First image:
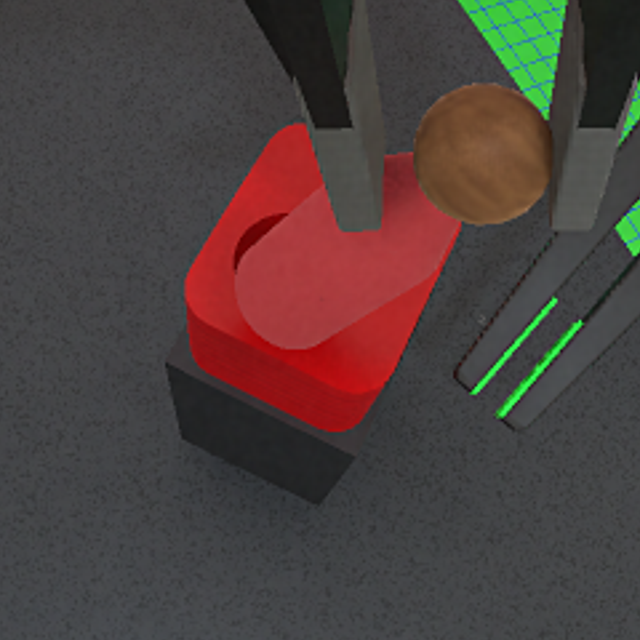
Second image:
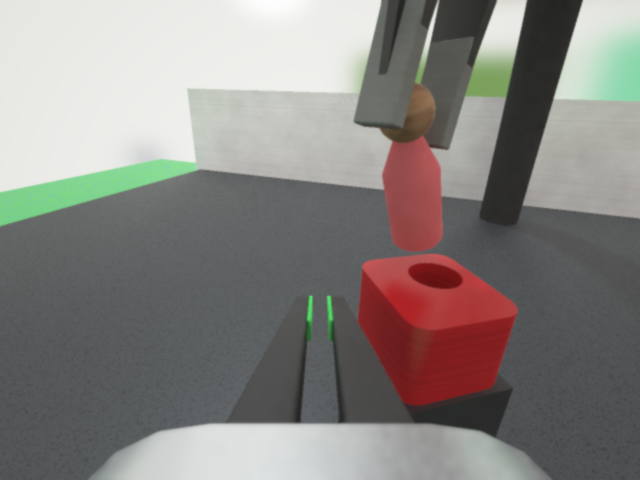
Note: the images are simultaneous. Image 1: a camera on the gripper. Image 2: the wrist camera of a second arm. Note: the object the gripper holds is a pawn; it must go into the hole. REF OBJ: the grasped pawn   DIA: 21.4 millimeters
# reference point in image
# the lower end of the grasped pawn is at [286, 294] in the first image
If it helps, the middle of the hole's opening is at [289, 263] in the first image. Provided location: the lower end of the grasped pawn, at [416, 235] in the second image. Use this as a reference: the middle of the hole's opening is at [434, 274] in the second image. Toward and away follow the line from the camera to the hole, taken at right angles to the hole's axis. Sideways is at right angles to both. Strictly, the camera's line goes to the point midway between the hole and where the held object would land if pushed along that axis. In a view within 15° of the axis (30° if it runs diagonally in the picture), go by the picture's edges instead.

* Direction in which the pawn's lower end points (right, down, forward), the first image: [-0.66, 0.30, 0.69]
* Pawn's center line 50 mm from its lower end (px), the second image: [406, 127]

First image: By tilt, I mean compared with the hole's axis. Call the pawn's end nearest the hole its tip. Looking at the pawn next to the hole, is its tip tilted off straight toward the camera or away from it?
Its tip is tilted off toward the camera.

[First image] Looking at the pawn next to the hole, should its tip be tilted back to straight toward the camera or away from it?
Its tip should be tilted back away from the camera.

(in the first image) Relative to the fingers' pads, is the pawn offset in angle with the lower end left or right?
Left
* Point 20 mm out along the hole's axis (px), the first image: [298, 218]
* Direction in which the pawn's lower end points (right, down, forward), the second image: [0.26, 0.73, 0.63]

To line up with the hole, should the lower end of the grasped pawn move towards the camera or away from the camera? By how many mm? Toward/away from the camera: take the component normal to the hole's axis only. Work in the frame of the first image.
Away, 12 mm

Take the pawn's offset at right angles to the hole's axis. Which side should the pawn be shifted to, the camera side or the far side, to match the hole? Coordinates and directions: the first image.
The far side, 12 mm.
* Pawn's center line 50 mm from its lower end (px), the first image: [459, 170]

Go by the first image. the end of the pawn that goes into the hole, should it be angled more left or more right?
right
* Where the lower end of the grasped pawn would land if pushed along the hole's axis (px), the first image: [281, 320]
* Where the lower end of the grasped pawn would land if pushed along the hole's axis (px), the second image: [412, 263]

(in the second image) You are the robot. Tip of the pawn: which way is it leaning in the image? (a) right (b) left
a

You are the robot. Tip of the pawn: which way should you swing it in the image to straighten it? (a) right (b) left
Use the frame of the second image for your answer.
b
